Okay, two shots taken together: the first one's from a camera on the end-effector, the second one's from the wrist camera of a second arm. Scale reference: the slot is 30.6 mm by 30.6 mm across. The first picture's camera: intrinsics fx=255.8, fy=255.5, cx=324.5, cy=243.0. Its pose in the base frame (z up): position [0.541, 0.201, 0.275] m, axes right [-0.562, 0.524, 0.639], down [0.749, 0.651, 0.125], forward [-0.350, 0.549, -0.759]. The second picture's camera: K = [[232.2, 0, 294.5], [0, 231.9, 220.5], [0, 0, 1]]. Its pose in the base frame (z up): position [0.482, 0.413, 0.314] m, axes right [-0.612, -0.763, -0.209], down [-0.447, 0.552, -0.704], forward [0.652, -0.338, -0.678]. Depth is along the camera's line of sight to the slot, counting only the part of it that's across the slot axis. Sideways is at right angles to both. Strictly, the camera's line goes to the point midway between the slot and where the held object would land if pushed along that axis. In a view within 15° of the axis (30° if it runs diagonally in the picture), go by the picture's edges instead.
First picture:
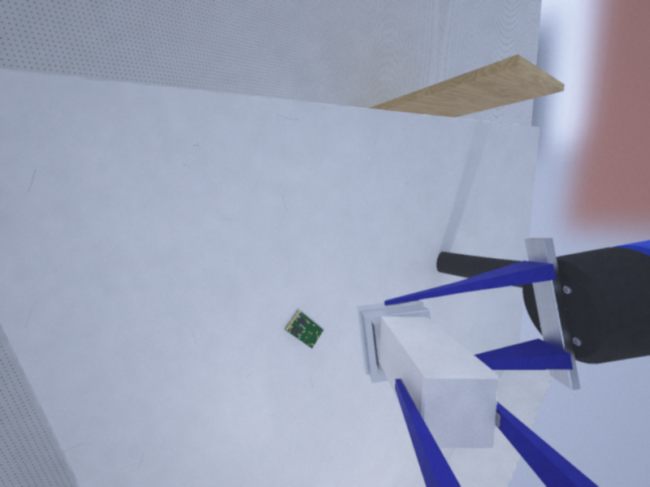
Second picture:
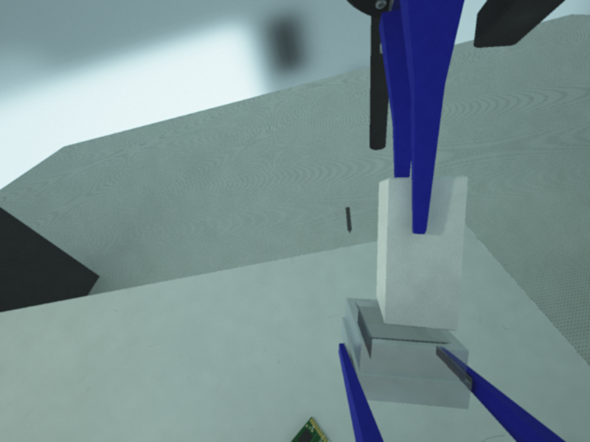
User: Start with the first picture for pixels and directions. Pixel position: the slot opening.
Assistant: [400, 346]

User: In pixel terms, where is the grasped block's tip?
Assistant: [402, 338]

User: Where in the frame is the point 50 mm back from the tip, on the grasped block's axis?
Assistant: [440, 388]

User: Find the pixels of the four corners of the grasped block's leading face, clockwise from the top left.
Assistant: [382, 317], [425, 318], [423, 360], [380, 359]

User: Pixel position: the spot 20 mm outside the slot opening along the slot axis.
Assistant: [411, 361]

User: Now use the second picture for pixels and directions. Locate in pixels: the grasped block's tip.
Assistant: [410, 312]

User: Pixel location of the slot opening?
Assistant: [395, 318]

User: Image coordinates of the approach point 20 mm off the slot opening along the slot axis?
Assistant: [399, 280]

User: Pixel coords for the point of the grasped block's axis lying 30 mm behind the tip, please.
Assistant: [413, 253]

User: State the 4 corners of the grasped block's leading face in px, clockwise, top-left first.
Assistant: [378, 297], [431, 301], [454, 330], [386, 324]

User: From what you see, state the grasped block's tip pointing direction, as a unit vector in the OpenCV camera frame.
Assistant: [0.02, 0.99, 0.12]

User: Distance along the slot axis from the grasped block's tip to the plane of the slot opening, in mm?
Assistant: 4.4 mm

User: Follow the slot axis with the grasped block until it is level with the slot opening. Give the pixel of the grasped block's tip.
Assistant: [410, 320]

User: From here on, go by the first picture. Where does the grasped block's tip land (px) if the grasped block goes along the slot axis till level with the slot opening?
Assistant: [400, 336]

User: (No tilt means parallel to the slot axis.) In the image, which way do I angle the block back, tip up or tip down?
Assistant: Tip down

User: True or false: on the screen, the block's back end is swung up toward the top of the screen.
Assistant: False

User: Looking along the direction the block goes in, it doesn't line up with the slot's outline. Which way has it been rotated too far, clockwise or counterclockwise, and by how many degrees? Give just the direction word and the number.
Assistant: clockwise 8

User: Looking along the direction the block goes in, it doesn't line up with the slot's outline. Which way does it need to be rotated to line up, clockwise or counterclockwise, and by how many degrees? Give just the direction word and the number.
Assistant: counterclockwise 8

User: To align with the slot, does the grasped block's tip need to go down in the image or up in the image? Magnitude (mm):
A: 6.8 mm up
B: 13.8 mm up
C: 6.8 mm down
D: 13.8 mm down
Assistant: C

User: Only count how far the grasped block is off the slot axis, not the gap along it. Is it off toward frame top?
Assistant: Yes

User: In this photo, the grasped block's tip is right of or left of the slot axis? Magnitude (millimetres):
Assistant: Left, 0.2 mm

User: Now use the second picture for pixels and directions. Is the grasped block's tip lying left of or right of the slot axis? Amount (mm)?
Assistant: Right, 6.5 mm

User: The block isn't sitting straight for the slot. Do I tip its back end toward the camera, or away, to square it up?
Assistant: Away
